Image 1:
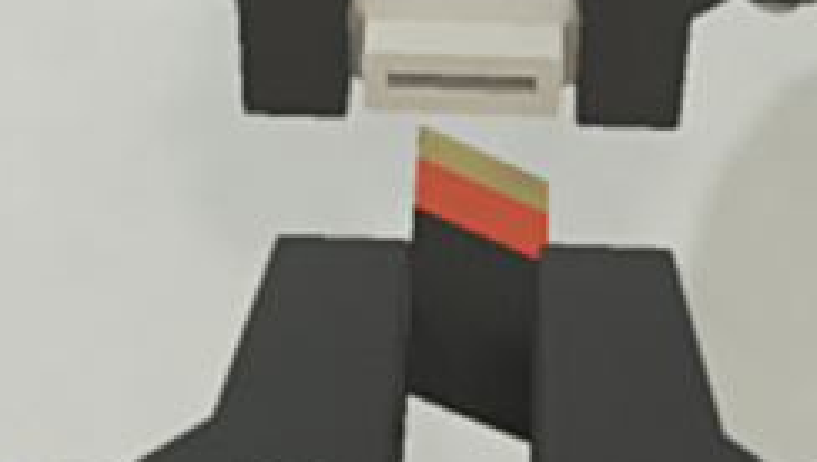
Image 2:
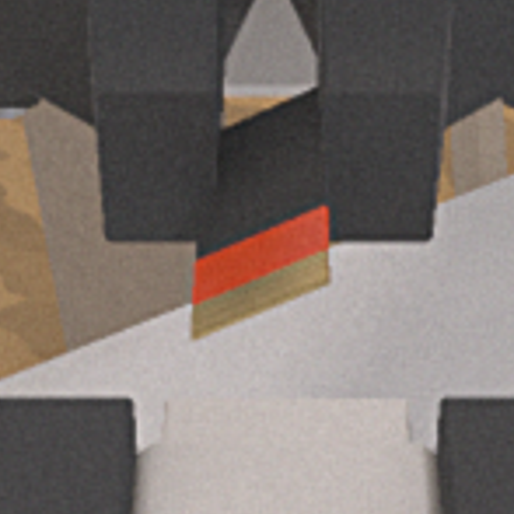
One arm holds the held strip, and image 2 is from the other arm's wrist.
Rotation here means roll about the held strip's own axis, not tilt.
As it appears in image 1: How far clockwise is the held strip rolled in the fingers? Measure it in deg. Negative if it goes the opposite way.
26.2

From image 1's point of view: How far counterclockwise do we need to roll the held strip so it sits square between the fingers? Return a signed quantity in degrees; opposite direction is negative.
26.2
